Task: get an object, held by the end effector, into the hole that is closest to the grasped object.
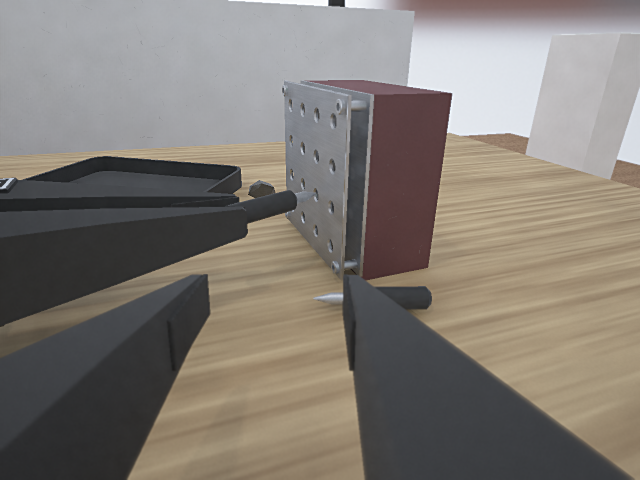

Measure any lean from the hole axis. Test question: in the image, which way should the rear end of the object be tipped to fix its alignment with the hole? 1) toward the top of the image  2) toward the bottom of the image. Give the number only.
1

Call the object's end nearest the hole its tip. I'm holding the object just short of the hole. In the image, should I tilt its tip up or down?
Down

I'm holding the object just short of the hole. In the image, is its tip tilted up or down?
Up

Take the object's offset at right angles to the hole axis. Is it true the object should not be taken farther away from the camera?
No

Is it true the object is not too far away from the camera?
Yes

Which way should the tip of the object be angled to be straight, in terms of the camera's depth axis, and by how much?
Toward the camera, 19°

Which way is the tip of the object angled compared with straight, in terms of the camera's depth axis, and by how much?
Away from the camera, 19°

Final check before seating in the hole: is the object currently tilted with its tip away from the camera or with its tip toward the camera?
It is tilted with its tip 19° away from the camera.

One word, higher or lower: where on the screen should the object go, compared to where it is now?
lower

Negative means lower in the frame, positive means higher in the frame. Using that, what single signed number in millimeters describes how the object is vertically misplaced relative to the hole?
+1.0 mm

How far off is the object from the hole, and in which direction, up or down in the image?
1.0 mm up
